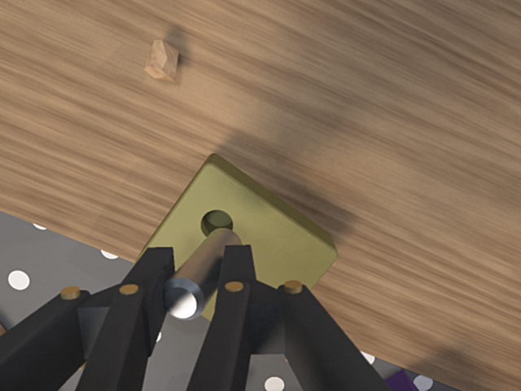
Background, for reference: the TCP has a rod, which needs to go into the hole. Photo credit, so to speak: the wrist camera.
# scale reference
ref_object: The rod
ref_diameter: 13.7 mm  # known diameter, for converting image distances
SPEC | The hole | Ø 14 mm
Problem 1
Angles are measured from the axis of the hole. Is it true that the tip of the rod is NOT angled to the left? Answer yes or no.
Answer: yes
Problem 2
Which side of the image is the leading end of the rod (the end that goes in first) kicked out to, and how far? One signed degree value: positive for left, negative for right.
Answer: -13°
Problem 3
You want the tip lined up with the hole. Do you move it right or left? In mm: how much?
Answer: 5 mm left
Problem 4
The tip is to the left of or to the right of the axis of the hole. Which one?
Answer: right
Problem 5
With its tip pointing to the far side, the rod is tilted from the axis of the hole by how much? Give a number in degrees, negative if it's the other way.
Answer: -3
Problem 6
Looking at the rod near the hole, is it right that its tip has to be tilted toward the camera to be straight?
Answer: No
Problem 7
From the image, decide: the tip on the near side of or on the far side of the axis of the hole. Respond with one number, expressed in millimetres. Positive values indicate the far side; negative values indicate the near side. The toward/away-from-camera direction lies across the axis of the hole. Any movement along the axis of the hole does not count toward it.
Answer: -4
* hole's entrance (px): (216, 225)
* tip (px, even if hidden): (226, 243)
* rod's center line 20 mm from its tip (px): (208, 265)
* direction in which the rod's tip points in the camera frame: [0.22, -0.28, 0.94]
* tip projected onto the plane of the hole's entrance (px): (230, 219)
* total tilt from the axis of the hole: 13°
